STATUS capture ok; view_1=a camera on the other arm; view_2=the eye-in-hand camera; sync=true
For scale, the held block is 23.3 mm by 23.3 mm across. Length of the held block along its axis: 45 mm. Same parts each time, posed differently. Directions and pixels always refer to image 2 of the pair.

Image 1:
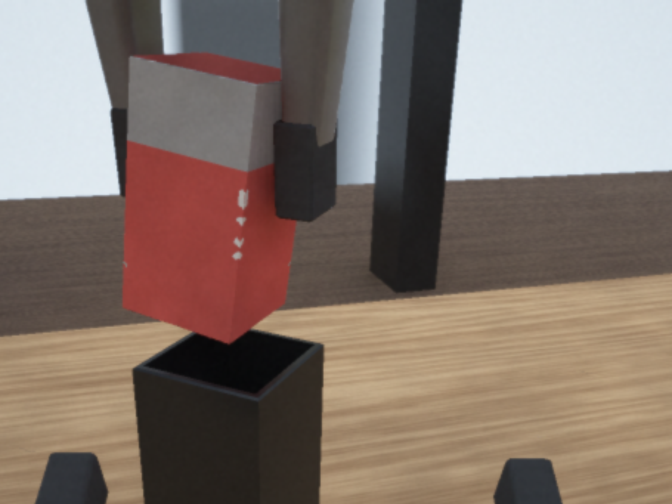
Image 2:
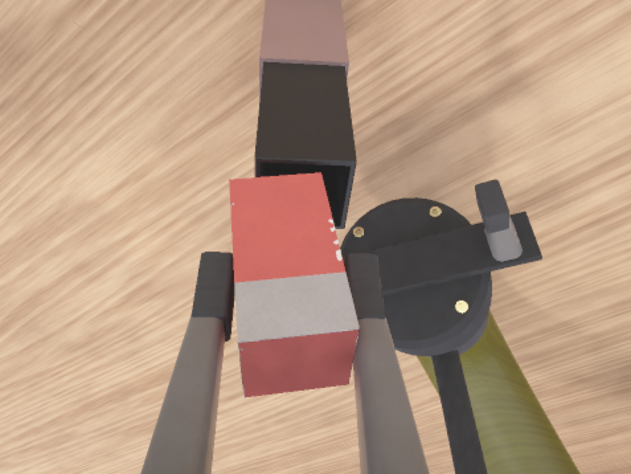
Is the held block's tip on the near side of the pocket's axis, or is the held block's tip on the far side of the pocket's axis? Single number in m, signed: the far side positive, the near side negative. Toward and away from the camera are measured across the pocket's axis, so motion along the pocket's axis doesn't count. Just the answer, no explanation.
-0.0033
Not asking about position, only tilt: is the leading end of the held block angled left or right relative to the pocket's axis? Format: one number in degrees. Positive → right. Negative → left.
-7.5
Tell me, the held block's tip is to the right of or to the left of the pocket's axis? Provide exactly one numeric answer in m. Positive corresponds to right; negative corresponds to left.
-0.0073
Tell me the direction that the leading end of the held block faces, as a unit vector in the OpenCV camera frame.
[-0.14, -0.68, 0.72]

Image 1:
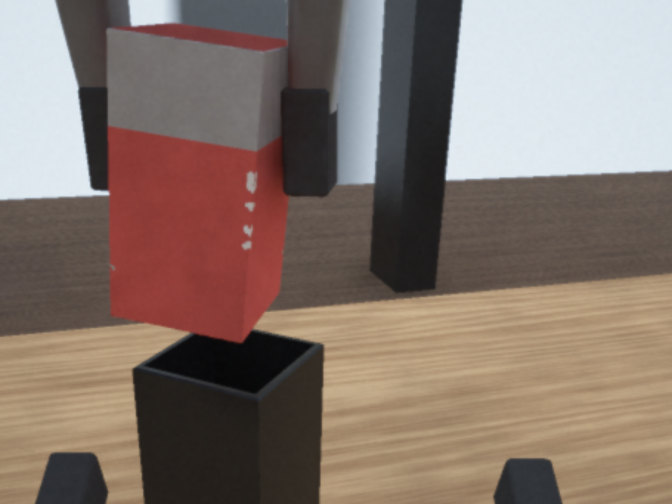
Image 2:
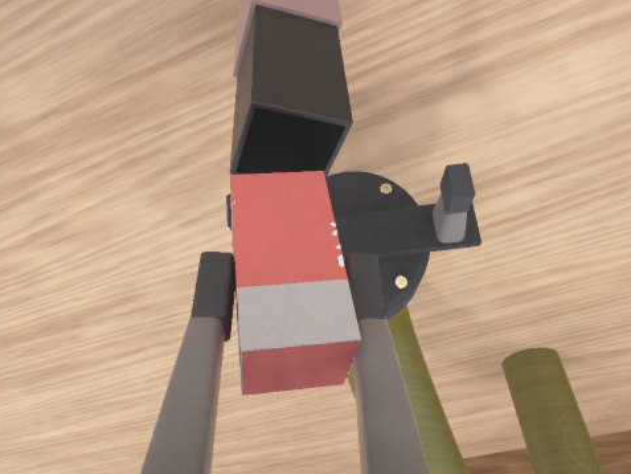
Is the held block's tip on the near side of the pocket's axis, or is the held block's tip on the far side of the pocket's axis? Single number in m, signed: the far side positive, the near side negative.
0.0067
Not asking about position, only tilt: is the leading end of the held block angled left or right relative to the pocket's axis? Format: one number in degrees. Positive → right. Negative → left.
-5.6
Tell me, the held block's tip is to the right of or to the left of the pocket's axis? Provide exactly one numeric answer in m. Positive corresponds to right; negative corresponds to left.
-0.0038
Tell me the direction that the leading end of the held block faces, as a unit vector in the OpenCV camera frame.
[-0.14, -0.74, 0.65]

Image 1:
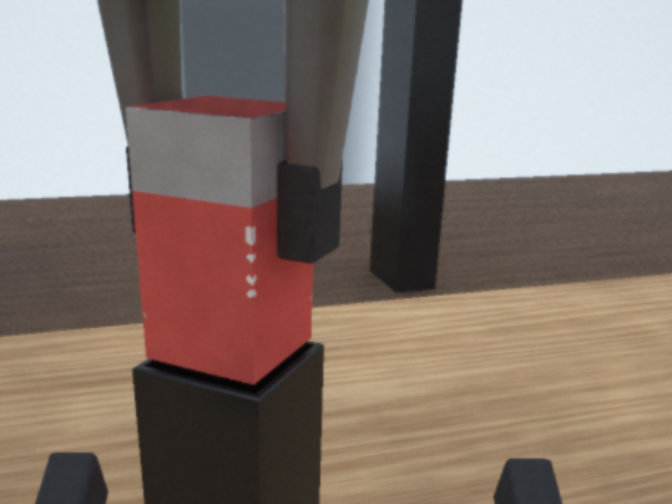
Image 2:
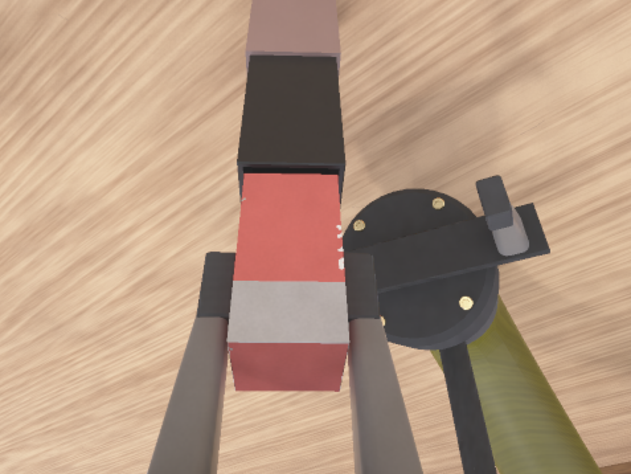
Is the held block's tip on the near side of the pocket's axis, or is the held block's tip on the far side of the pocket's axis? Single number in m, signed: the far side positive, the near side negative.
0.0000
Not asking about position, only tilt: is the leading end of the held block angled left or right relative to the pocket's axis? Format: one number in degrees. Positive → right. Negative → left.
0.0
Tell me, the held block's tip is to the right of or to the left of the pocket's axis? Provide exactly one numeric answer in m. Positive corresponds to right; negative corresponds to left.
0.0000
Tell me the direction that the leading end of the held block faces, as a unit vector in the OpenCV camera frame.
[-0.01, -0.72, 0.69]

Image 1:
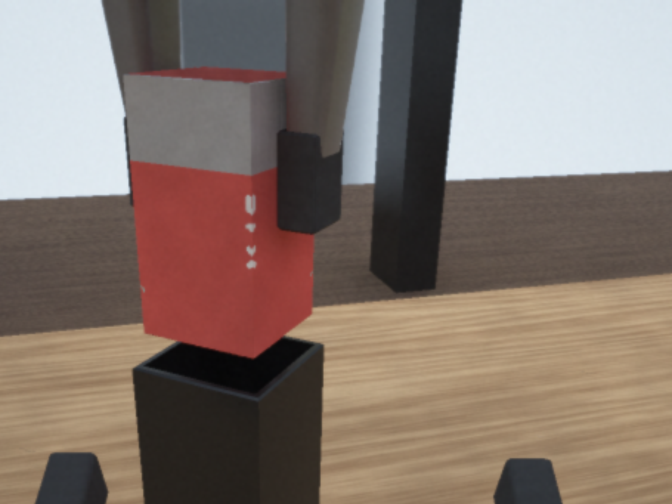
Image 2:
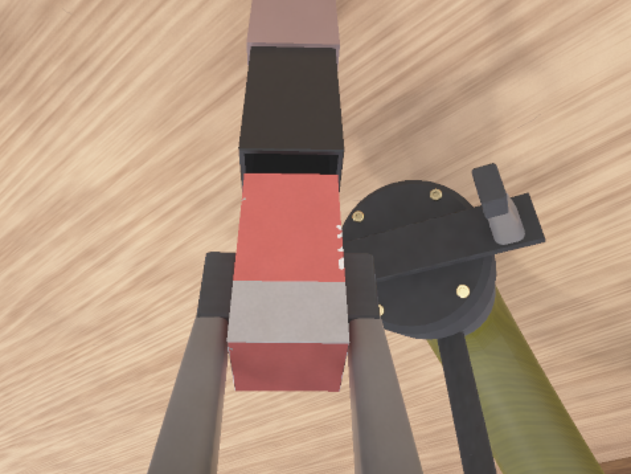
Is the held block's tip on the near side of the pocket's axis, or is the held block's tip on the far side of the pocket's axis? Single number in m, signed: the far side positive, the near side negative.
0.0000
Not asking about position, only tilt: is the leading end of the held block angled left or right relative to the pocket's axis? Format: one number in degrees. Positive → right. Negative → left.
0.0
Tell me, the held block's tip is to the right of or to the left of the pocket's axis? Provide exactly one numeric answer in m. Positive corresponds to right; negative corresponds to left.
0.0000
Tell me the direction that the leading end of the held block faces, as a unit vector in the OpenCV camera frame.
[-0.01, -0.72, 0.69]

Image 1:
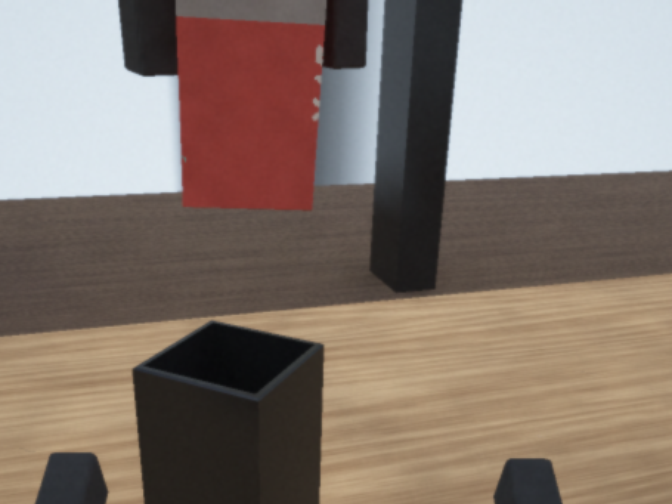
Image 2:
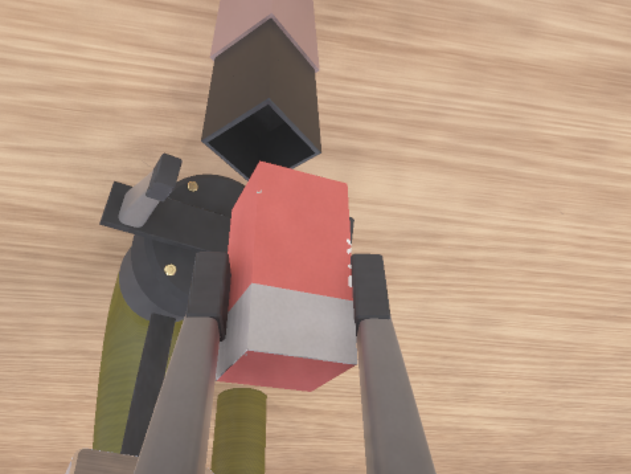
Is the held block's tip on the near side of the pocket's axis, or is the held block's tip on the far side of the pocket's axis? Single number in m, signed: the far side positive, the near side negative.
-0.0101
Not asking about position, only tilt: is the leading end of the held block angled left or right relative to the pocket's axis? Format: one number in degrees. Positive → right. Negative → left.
1.5
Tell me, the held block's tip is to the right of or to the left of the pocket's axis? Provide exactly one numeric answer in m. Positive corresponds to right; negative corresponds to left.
0.0075
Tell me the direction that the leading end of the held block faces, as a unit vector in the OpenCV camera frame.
[0.00, -0.81, 0.59]
